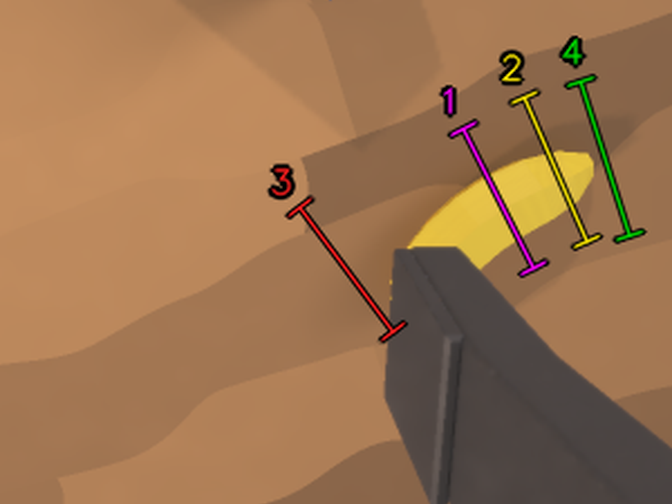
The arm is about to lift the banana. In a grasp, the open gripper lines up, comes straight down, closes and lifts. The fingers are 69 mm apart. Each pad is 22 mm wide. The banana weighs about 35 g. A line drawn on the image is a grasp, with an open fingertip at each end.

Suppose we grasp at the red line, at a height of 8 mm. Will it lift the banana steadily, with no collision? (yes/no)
no
